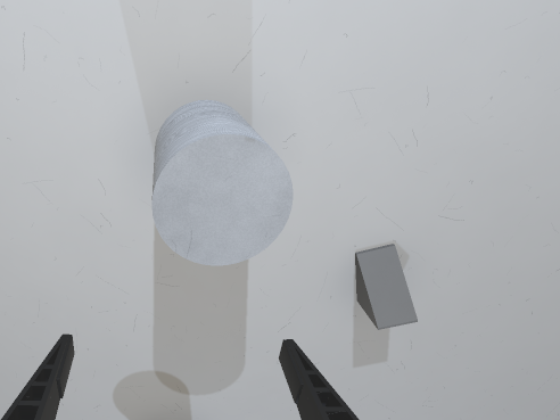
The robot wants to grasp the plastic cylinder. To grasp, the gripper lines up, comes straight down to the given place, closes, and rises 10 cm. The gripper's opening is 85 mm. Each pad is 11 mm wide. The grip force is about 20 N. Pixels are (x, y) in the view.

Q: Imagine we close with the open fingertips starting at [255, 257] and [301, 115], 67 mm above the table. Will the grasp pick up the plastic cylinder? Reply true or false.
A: false
